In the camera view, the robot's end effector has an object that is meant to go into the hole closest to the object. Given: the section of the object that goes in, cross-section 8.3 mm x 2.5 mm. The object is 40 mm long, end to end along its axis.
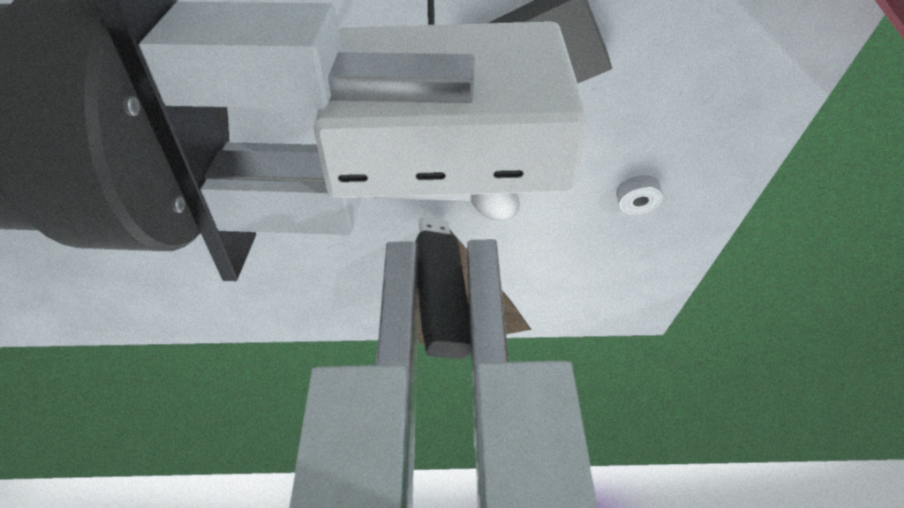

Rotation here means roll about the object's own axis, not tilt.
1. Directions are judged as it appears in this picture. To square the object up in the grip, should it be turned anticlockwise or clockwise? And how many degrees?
20° anticlockwise
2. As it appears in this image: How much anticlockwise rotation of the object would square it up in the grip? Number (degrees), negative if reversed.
+20
